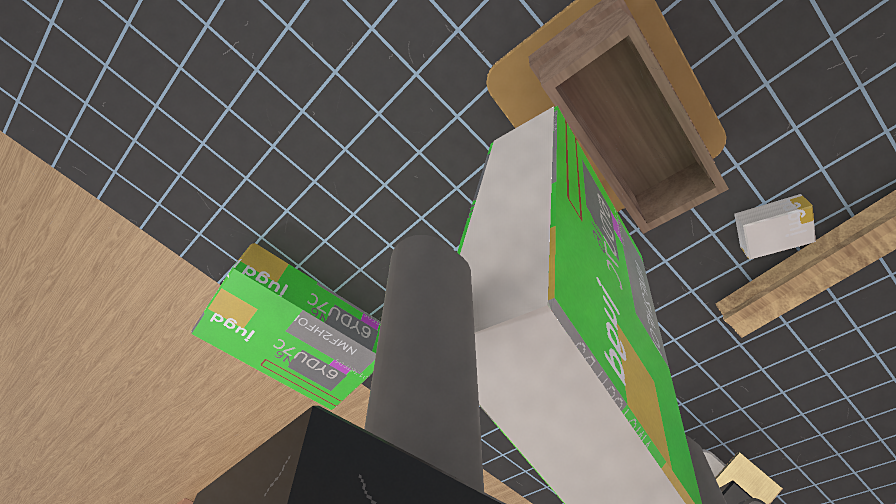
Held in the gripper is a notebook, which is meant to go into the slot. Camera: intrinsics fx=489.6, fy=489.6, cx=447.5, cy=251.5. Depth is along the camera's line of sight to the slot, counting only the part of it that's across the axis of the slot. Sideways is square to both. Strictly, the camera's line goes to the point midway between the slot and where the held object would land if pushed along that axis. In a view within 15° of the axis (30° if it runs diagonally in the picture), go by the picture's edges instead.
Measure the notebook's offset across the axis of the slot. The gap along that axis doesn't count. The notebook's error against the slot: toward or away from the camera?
Away

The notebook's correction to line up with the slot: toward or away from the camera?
Toward

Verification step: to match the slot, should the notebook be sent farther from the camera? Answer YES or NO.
NO

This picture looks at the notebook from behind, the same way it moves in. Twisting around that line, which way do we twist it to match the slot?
Counterclockwise.

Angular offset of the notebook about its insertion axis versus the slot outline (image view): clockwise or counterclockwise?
clockwise

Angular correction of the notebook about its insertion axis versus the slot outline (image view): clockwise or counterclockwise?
counterclockwise

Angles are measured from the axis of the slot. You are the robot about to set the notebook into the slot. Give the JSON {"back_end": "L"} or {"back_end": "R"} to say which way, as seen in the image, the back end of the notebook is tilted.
{"back_end": "L"}

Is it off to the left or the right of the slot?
left

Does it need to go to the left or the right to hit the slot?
right

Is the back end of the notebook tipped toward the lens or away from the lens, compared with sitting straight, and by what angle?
Toward the lens, 2°

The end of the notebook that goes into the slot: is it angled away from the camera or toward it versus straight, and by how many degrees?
Away from the camera, 2°

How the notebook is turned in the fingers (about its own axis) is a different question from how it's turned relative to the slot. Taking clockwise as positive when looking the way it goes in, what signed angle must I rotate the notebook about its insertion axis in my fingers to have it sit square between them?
-10°

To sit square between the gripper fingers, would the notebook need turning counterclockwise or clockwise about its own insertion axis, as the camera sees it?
Counterclockwise

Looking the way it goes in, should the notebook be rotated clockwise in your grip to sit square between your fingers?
No
